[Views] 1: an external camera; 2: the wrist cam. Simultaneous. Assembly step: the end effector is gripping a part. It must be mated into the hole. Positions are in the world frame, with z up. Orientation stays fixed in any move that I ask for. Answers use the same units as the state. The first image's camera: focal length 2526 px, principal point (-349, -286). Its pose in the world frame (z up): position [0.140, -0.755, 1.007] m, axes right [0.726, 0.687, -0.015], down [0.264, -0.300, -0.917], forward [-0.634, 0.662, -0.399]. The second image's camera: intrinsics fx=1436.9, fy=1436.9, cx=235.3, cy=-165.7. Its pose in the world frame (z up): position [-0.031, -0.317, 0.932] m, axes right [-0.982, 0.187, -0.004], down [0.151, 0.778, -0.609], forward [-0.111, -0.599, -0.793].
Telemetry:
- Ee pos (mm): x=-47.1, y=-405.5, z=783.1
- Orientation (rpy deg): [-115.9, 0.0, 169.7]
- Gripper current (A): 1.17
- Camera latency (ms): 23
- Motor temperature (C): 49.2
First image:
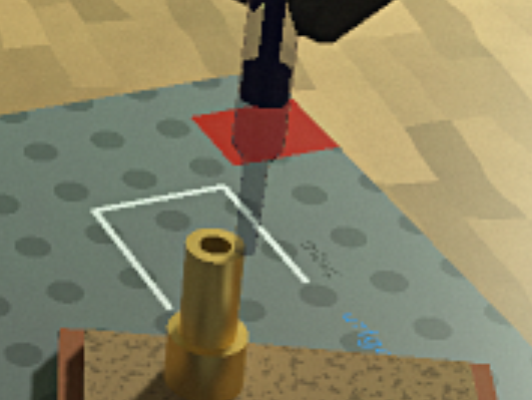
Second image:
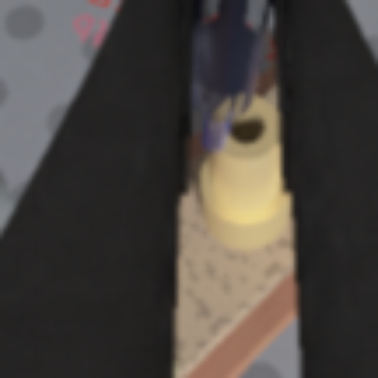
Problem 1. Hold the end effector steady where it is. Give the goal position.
x=-47.1, y=-405.5, z=783.1
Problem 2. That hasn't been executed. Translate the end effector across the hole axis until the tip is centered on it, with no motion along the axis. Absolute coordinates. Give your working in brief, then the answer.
Now at x=-47.1, y=-405.5, z=783.1
Move by x=-5.1, y=-1.5, z=0.0
x: -47.1 - 5.1 = -52.2
y: -405.5 - 1.5 = -407.0
z: 783.1 + 0.0 = 783.1
=> x=-52.2, y=-407.0, z=783.1
